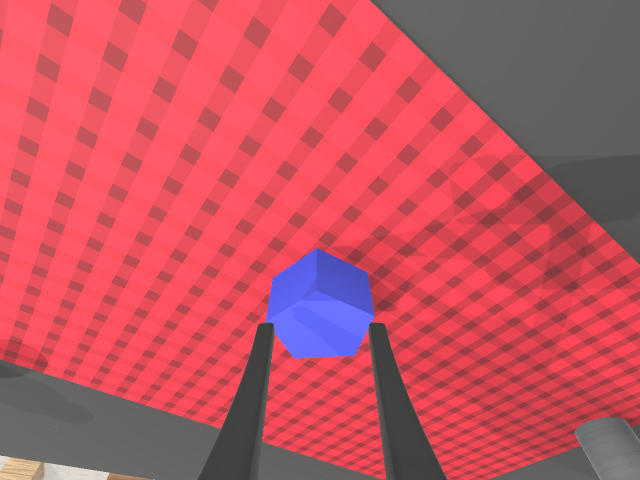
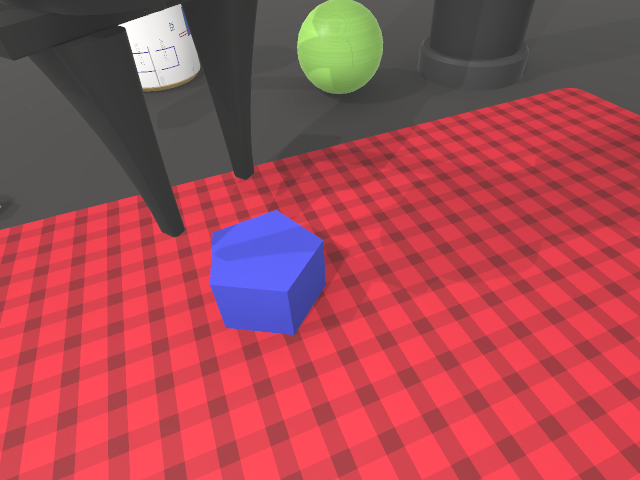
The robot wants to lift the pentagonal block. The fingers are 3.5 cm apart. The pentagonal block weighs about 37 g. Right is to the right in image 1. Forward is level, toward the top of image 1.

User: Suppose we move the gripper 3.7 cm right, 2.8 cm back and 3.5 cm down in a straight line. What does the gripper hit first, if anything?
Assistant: The pentagonal block
